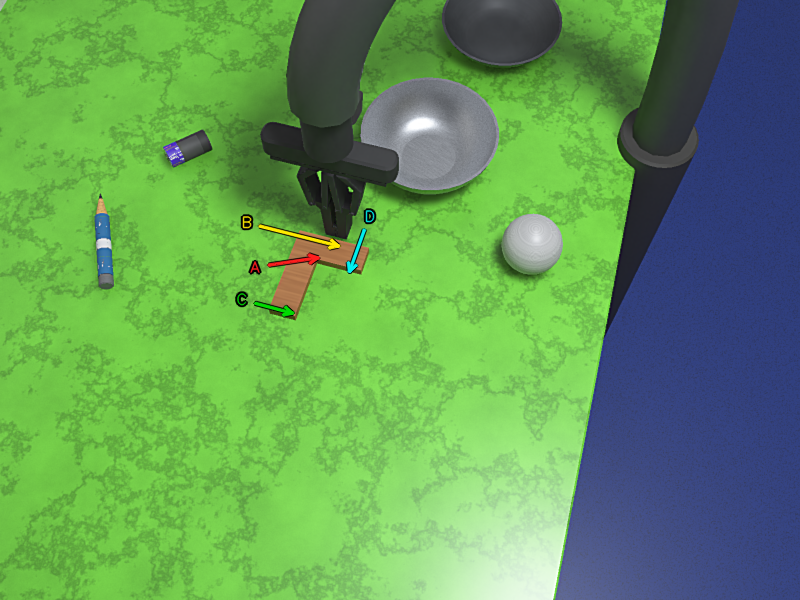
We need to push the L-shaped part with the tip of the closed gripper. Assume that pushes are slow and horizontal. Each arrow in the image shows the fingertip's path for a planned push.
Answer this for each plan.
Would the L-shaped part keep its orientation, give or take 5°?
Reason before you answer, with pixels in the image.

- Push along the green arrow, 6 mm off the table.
Center of mass: (312, 268)
Path: (255, 303) to (292, 313)
Looking along the push, its line passes 58 mm right of the center of mass.
Pushing on the right turns it counterclockwise.
Answer: No.
